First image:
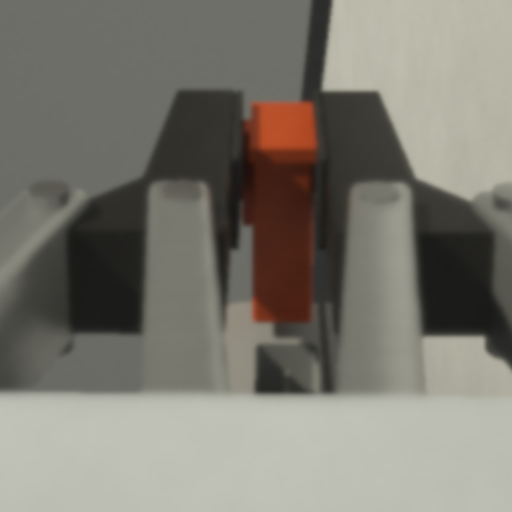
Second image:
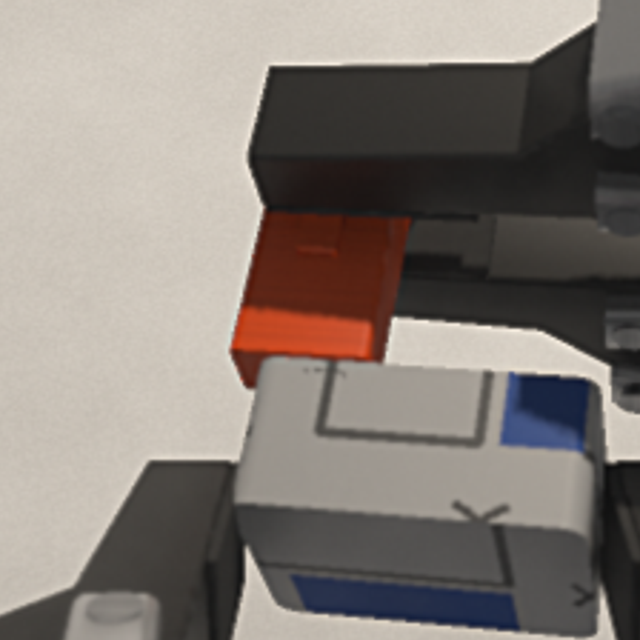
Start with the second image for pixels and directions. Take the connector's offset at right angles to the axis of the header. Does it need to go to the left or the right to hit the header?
right
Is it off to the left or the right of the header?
left
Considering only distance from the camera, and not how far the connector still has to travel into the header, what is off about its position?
It is too far from the camera
